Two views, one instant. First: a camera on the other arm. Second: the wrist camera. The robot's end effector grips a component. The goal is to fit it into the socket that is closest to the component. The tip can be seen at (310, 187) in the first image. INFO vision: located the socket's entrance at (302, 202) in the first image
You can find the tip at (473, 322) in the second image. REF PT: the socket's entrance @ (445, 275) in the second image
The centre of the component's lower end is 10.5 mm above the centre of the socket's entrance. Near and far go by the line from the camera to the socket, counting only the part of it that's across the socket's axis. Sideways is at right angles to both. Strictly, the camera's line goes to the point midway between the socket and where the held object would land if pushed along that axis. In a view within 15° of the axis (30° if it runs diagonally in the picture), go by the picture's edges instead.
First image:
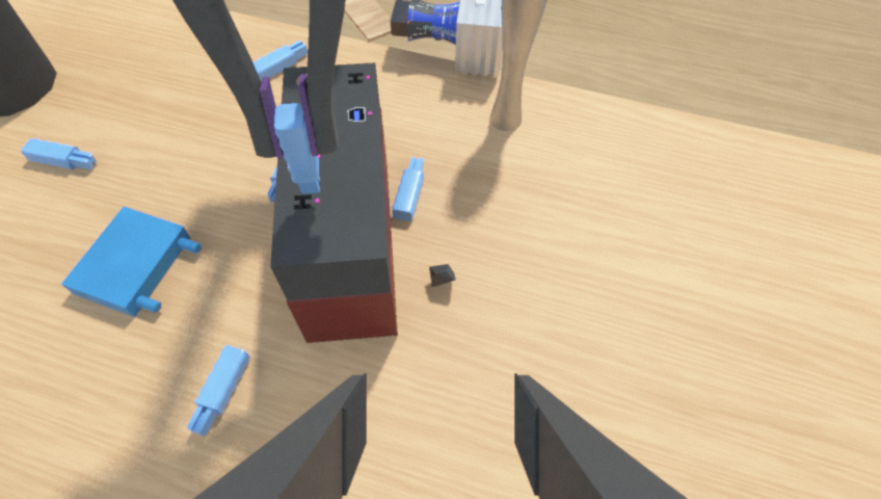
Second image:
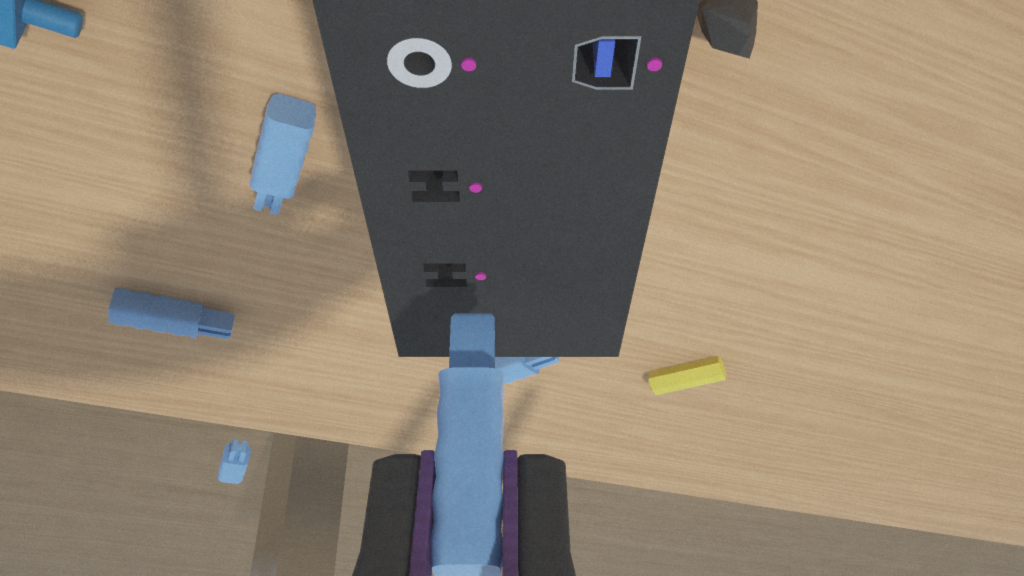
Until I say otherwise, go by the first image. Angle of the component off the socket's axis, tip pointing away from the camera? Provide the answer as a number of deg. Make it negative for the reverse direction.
1.6

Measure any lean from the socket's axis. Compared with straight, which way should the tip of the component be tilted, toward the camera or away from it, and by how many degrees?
Toward the camera, 1.6°
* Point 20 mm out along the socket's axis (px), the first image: (293, 174)
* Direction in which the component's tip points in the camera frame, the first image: [-0.01, 0.49, 0.87]
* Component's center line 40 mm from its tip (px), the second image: (467, 541)
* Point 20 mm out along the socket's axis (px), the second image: (440, 368)
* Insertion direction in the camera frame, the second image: [0.00, -0.84, 0.54]
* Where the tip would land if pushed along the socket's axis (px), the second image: (475, 275)
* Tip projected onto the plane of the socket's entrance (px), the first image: (315, 201)

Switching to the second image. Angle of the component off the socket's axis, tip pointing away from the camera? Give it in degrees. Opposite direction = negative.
-1.7

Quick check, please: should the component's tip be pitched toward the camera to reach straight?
No
